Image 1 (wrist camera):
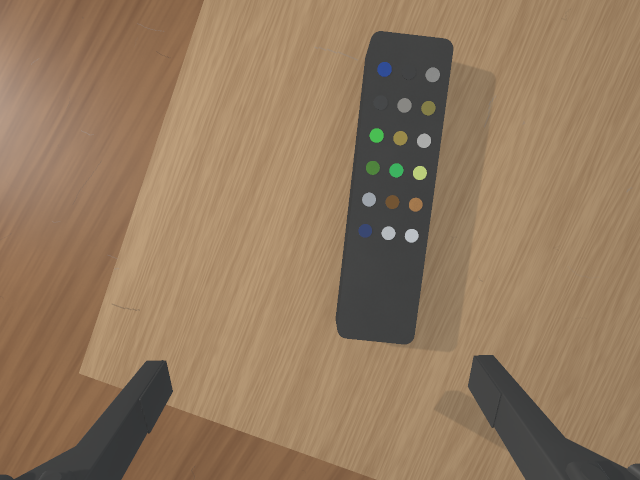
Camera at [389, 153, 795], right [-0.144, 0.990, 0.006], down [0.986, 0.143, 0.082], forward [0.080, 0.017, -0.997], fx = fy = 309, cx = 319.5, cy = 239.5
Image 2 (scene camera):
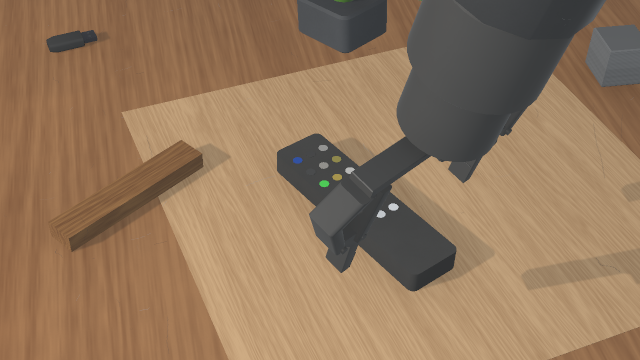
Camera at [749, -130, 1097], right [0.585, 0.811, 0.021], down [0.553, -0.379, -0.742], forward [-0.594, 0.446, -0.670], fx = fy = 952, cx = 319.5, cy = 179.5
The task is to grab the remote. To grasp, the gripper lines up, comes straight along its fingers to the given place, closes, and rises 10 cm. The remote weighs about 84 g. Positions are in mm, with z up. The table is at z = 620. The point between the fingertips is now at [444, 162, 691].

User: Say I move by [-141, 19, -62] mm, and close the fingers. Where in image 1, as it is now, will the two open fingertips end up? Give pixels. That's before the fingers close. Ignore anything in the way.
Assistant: [294, 57] and [497, 55]

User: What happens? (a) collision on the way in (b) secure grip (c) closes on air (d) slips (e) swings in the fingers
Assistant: b

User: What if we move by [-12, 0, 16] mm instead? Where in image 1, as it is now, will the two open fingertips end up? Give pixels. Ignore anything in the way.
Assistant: [148, 366] and [503, 360]

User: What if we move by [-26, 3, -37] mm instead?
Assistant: [220, 282] and [447, 278]

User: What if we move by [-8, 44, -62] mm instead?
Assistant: [305, 314] and [495, 311]

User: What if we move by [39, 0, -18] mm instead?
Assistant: [180, 442] and [432, 438]

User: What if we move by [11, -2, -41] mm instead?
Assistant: [203, 351] and [420, 348]

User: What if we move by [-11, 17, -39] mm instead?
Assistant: [246, 315] and [469, 312]

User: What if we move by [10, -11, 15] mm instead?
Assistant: [107, 426] and [452, 420]
